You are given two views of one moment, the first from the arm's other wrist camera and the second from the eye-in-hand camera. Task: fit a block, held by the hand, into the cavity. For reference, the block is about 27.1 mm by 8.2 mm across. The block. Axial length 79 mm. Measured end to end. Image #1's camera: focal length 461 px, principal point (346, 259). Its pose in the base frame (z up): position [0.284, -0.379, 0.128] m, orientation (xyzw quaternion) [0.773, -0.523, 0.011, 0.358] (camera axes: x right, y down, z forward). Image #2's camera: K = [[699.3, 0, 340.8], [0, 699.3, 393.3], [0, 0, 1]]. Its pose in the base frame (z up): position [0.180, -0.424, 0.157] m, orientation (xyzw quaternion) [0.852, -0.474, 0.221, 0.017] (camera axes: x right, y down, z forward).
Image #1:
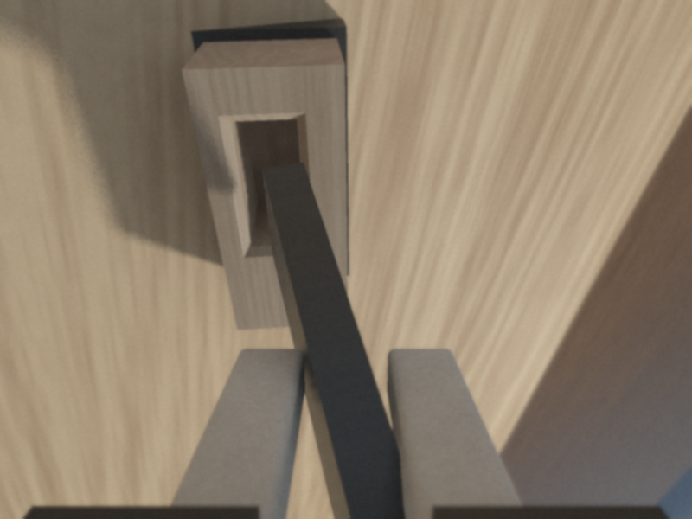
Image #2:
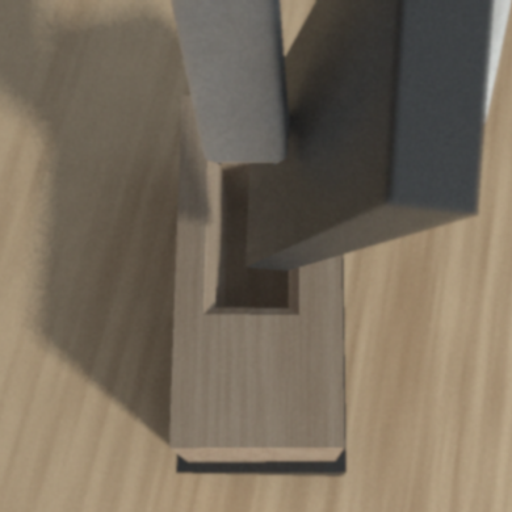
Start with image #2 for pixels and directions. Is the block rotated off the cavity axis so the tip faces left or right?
Left
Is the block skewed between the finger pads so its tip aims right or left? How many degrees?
15.7° left
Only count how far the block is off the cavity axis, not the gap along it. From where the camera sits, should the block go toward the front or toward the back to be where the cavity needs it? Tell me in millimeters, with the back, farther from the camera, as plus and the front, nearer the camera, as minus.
-0.7 mm
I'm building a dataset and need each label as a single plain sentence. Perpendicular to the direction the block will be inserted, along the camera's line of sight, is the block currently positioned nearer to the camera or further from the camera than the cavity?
It is positioned further from the camera.
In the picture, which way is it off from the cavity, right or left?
right
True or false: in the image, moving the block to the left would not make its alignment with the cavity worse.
True
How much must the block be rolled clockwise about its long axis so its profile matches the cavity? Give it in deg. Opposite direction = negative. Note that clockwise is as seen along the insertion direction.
-1.0
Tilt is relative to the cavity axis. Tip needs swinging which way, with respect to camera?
Toward the camera.
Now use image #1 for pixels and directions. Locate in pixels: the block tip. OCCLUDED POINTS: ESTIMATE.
(285, 211)
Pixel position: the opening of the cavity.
(271, 192)
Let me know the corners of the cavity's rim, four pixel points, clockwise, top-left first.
(229, 124), (296, 121), (306, 248), (250, 251)
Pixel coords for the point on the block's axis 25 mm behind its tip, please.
(312, 306)
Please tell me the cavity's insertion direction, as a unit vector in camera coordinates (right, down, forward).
[-0.08, -0.59, 0.80]
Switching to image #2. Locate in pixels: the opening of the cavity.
(252, 224)
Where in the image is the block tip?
(270, 195)
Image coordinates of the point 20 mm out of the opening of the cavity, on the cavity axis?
(247, 175)
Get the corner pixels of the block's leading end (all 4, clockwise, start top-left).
(254, 119), (292, 125), (286, 267), (247, 264)
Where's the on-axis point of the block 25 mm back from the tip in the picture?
(299, 168)
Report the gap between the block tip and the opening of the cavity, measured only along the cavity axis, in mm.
11.0
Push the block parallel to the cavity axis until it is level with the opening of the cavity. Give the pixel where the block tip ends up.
(271, 220)
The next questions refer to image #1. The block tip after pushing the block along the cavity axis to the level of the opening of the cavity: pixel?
(287, 187)
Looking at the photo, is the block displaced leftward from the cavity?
No
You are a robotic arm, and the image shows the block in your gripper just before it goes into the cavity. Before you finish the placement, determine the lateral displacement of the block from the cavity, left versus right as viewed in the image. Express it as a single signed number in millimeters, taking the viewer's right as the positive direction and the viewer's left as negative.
+3.6 mm
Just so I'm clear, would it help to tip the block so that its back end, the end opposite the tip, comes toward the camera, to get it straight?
Yes
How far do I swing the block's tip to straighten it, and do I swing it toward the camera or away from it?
15.4°, away from the camera
